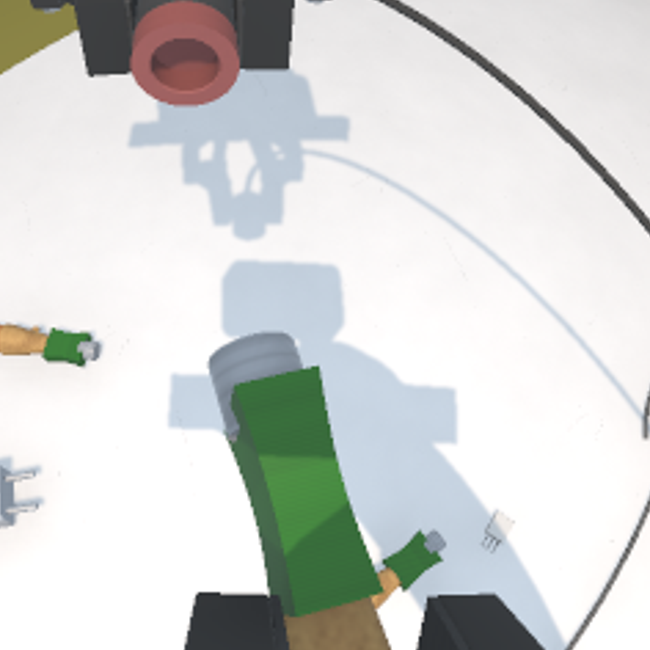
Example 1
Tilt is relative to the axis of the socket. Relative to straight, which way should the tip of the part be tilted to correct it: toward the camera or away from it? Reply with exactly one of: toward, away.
away
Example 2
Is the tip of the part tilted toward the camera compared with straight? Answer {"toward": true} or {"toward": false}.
{"toward": true}
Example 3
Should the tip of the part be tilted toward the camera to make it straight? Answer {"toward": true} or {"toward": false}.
{"toward": false}
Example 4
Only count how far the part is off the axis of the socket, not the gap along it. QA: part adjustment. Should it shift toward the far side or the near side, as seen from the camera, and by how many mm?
Near side, 3.6 mm
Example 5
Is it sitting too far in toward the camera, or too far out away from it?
Too far out away from it
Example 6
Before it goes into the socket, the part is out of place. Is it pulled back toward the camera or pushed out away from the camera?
Pushed out
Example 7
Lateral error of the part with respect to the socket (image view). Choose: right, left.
Right
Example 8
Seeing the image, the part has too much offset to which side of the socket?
The right
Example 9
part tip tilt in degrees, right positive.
-15
